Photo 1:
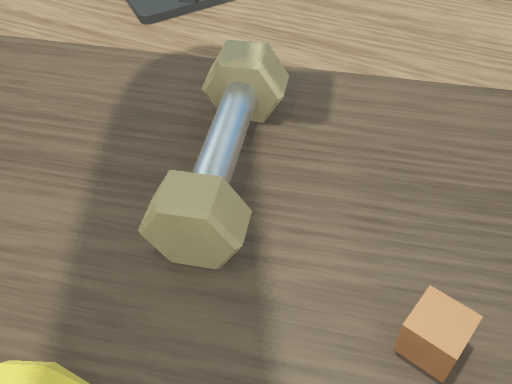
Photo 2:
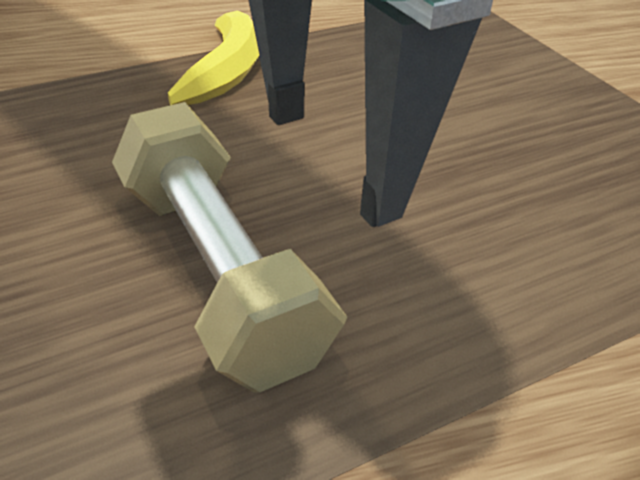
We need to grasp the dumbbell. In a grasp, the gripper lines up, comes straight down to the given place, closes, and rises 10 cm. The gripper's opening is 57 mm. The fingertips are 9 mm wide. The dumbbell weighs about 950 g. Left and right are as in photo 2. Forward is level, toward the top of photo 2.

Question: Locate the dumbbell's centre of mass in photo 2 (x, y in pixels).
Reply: (215, 230)
